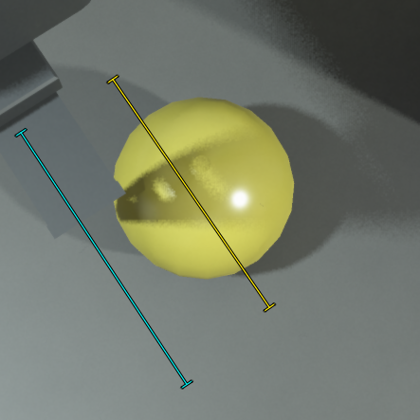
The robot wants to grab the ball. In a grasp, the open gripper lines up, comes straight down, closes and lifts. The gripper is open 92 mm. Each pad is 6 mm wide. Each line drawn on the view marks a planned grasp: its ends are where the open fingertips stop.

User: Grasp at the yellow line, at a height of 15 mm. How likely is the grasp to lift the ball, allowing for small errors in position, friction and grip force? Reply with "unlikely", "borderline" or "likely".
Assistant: likely
